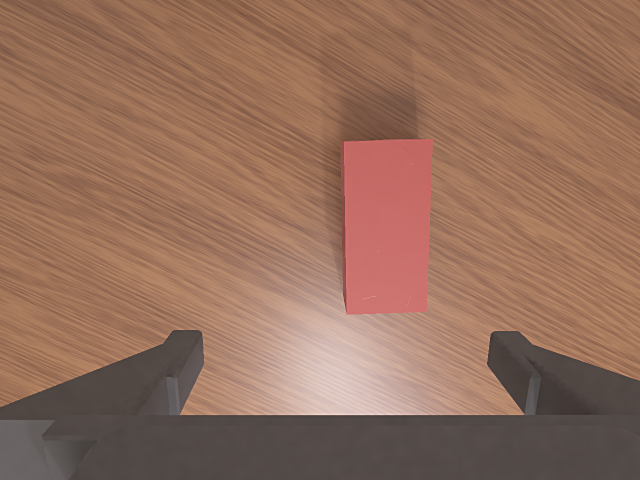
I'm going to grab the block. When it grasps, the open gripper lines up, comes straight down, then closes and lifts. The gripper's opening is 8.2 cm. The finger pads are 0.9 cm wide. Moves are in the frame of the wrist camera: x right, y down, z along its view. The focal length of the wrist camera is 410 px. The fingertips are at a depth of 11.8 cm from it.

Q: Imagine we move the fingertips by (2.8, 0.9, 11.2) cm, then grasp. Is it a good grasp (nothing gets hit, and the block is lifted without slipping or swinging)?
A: No

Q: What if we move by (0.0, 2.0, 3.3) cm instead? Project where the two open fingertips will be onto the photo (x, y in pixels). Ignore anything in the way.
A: (229, 378) and (451, 378)

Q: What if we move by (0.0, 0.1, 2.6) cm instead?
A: (224, 330) and (458, 331)

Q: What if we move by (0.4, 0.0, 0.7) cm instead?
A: (224, 342) and (493, 343)

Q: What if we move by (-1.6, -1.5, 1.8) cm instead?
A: (171, 287) and (418, 288)

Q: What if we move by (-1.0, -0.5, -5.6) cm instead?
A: (34, 413) and (572, 413)

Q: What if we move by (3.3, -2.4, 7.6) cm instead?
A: (319, 255) and (492, 256)

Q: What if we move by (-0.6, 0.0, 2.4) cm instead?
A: (207, 328) and (443, 329)

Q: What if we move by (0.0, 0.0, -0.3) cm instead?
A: (201, 350) and (491, 351)
